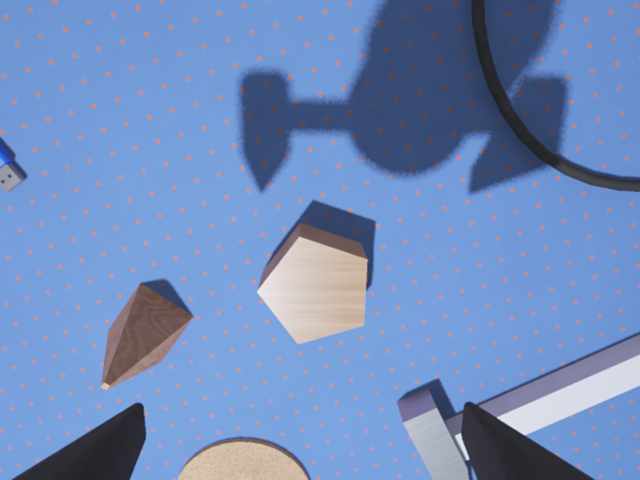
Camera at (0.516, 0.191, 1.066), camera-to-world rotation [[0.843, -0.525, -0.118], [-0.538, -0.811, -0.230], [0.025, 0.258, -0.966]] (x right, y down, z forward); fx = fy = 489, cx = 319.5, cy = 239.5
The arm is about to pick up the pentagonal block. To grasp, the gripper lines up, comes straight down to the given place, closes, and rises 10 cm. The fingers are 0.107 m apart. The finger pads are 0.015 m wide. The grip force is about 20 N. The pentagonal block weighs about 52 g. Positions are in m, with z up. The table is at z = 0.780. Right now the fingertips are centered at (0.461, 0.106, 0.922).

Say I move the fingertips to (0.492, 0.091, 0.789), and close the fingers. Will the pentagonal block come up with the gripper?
No
